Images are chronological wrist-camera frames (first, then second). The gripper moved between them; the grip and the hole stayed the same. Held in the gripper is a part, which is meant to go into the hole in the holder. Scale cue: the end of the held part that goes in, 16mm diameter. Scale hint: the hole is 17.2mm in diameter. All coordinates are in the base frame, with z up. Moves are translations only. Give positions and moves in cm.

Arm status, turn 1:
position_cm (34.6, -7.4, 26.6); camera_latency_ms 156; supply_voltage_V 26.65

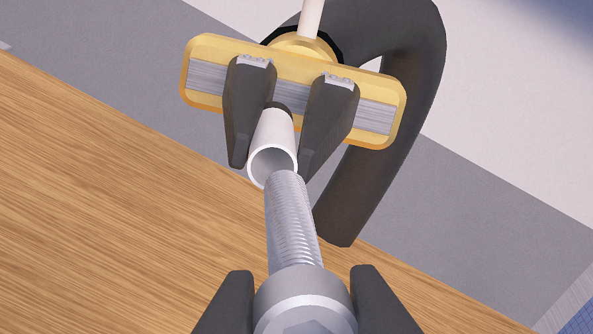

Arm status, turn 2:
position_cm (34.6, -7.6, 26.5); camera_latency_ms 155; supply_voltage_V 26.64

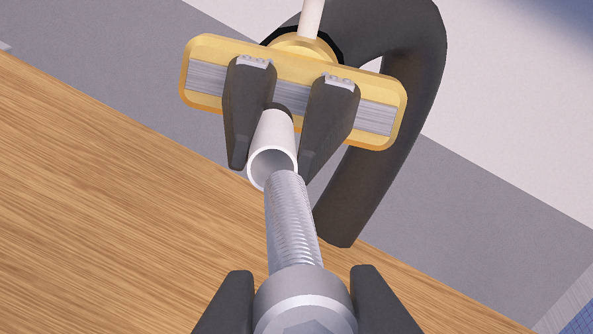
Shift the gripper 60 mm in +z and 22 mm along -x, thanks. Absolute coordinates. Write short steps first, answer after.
Now at (34.6, -7.6, 26.5)
Move by (-2.2, 0.0, 6.0)
x: 34.6 - 2.2 = 32.4
y: -7.6 + 0.0 = -7.6
z: 26.5 + 6.0 = 32.5
Answer: (32.4, -7.6, 32.5)
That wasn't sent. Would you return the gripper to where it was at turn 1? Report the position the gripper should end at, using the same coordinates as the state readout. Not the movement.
(34.6, -7.4, 26.6)
